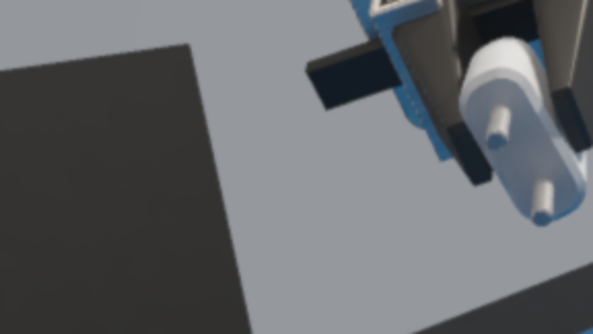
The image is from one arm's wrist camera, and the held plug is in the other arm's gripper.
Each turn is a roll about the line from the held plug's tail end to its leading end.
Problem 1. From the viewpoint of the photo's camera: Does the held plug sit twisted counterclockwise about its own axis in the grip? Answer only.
Yes
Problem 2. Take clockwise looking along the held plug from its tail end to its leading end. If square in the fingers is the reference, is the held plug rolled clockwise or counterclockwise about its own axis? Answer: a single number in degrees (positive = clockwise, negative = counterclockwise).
+8.8
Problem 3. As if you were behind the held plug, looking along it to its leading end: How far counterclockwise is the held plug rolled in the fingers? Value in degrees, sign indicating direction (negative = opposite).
-8.8
